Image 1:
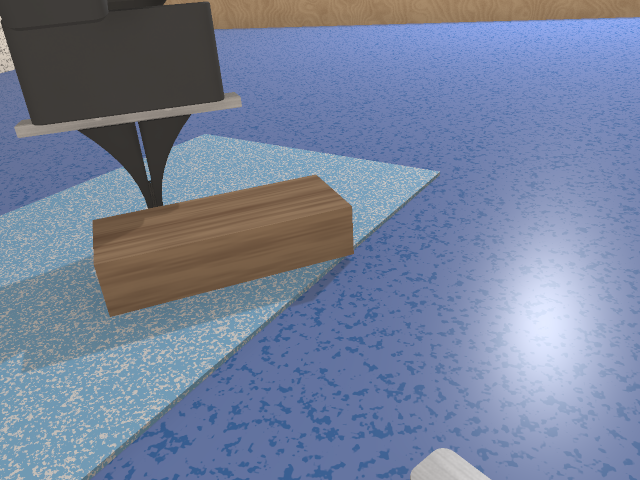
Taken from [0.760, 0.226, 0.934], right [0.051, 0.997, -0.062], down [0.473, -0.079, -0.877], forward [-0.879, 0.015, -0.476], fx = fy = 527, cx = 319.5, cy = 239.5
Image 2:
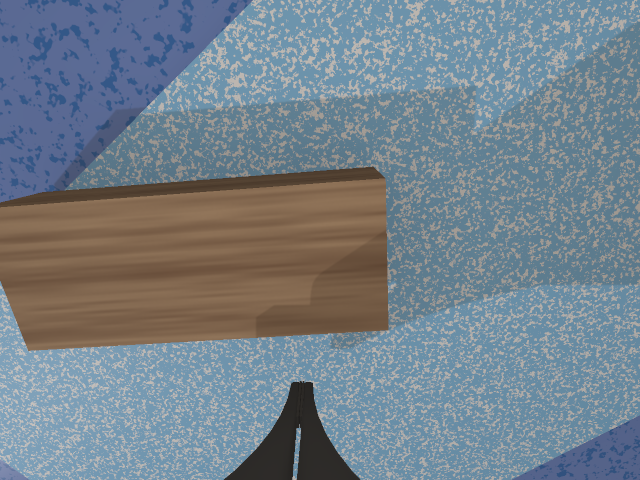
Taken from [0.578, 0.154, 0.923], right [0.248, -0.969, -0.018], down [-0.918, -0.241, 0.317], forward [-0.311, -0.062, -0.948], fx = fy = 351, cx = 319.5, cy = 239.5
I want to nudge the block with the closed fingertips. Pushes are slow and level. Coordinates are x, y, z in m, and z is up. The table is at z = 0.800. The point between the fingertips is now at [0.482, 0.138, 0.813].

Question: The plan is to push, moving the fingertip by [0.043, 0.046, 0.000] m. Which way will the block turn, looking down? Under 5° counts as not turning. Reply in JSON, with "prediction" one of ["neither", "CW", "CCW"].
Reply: {"prediction": "neither"}
